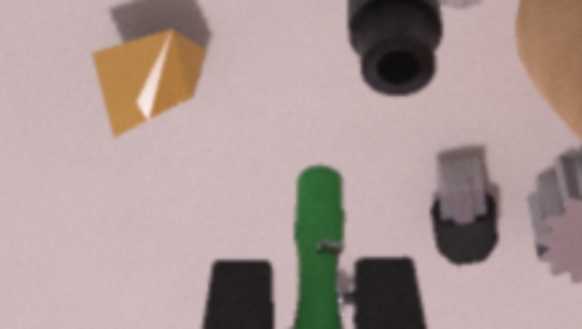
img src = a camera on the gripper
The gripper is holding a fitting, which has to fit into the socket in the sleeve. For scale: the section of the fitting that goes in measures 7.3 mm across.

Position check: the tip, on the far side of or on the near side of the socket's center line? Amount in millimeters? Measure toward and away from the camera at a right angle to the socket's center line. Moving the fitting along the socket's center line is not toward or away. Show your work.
Tip at x=320, y=180, socket at x=398, y=67
Gap along the axis ≈ 23.1 mm
Pushed straight in, it lands at x=322, y=83
Its miss has a component of 14.0 px to the far side
Scale that way ≈ 4.43 px/mm
Offset = 14.0 / 4.43 = 3.2 mm
Answer: Far side, 3.2 mm

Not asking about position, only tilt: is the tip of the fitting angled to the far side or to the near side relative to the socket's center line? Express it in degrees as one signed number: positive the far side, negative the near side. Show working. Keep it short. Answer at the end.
Tip at x=320, y=180
20 mm back along its center line: x=317, y=282
If it were straight, that would be at x=317, y=282
The difference has a component of 0.0 px to the far side
At about 4.26 px/mm, that's 0.0 / 4.26 = 0.0 mm
Its rear end leans asin(0.0 / 20) = 0° that way
Answer: 0
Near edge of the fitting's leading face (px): x=319, y=164
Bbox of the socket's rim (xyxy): [375, 50, 420, 85]
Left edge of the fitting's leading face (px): x=296, y=180
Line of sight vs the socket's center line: 40°
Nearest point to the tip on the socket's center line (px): x=405, y=164
